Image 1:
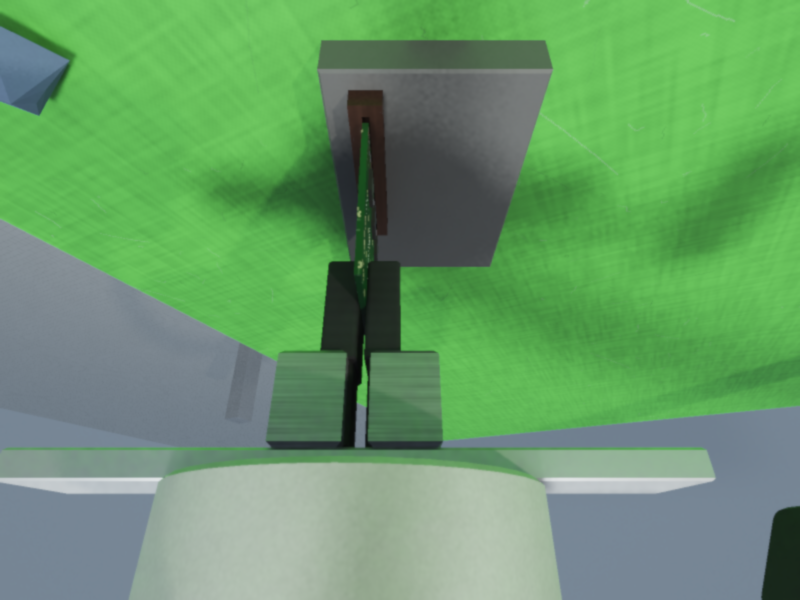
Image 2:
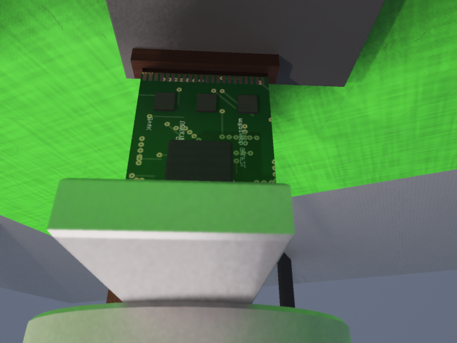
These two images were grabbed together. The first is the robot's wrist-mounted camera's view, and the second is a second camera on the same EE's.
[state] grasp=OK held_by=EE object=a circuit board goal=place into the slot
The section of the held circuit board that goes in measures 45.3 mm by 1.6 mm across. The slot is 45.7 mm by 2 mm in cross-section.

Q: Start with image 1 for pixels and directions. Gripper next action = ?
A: It's lined up and straight, so push it straight in.
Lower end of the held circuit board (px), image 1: (370, 185)
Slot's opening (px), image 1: (370, 181)
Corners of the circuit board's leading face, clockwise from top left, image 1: (362, 123), (368, 123), (376, 231), (371, 231)
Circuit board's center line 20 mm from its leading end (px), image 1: (368, 239)
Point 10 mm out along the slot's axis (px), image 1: (369, 206)
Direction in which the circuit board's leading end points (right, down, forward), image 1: [0.00, -0.87, 0.49]
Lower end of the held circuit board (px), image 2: (205, 75)
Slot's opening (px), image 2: (205, 72)
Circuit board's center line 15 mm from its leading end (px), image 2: (204, 108)
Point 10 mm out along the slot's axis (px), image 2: (204, 93)
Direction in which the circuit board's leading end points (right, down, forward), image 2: [-0.01, -0.87, 0.49]
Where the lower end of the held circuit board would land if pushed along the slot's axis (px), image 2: (205, 72)
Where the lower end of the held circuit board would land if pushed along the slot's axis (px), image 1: (370, 181)
